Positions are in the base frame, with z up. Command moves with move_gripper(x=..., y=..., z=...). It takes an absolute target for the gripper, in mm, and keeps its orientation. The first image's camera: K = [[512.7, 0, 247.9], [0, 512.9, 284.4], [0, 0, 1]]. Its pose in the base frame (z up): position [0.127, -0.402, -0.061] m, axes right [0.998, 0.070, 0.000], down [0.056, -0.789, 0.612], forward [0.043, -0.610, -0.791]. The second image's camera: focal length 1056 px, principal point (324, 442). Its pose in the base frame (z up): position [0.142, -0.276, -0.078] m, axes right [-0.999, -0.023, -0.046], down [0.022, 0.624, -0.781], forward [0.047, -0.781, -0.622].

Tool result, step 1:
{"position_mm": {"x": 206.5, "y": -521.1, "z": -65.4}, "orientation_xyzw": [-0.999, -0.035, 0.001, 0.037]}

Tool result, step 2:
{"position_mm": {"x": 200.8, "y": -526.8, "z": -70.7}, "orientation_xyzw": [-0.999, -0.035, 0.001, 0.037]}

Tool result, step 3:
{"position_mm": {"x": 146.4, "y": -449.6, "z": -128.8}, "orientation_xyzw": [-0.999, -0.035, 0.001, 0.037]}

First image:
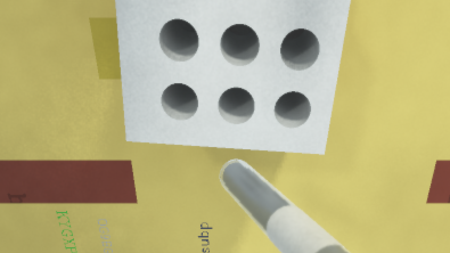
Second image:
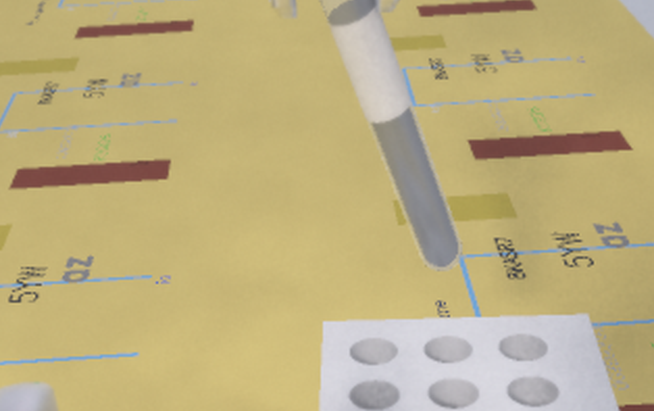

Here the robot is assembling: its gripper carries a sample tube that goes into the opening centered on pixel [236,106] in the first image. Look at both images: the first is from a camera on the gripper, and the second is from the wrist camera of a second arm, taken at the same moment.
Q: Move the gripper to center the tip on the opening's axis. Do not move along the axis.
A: move_gripper(x=146.8, y=-436.9, z=-128.8)
